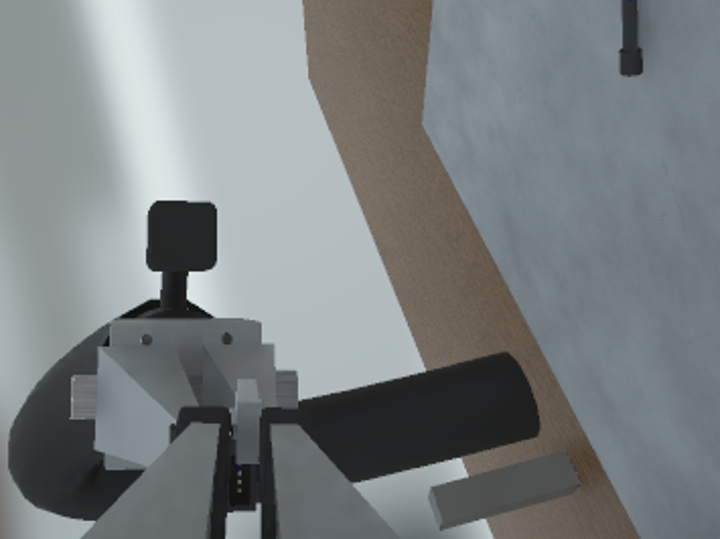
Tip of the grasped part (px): (246, 402)
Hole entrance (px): (240, 480)
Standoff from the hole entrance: 2.1 mm
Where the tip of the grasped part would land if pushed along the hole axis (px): (245, 399)

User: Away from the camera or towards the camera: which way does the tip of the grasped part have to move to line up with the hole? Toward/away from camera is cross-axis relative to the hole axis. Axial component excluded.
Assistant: Away

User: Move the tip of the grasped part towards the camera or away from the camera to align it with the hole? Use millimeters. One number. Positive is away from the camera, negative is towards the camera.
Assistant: 17.3

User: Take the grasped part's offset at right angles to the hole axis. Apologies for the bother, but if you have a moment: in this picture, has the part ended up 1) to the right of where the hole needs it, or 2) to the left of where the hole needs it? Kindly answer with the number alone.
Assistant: 1

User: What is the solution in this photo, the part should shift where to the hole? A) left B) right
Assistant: A

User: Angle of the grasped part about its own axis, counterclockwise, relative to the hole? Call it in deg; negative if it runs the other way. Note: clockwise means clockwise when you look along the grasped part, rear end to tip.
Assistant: 0

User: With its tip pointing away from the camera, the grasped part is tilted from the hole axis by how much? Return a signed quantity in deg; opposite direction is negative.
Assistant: 0

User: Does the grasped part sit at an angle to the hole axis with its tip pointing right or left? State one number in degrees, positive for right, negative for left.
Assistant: 4
